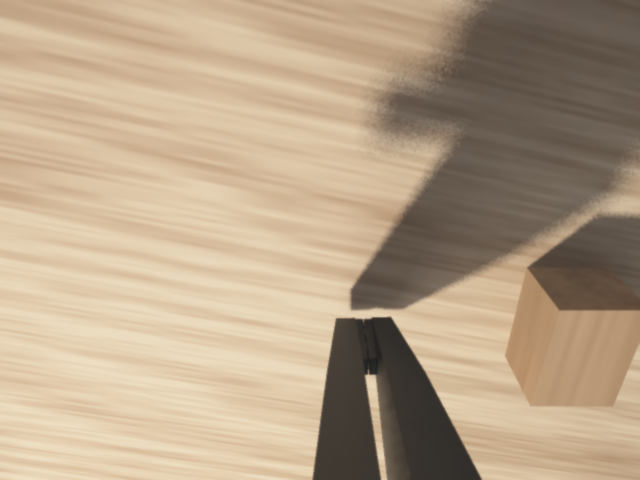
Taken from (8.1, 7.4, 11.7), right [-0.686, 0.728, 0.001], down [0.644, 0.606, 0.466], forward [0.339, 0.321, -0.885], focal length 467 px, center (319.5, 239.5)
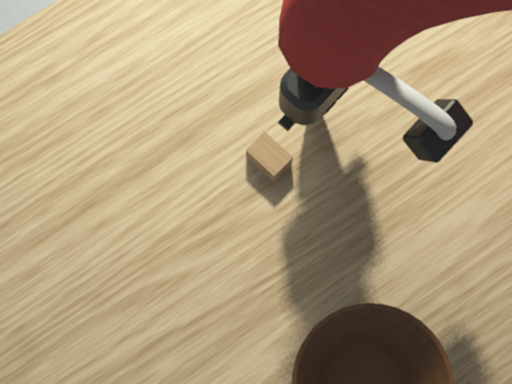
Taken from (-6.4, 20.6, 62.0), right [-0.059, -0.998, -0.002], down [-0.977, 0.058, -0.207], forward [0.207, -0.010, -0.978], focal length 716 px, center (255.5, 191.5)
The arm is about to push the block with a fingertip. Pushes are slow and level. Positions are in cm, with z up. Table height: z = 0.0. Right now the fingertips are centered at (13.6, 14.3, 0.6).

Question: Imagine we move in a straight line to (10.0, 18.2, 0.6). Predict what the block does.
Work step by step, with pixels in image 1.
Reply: The push goes from (363, 325) to (541, 326).
In image 1, it goes mostly right.
The center of mass is at (569, 336). Projected to the push's height, it's at (561, 326).
The push's line passes through the center of mass.
Pushing right, through the center of mass, slides it with almost no turn.
Answer: It slides along with almost no turn.
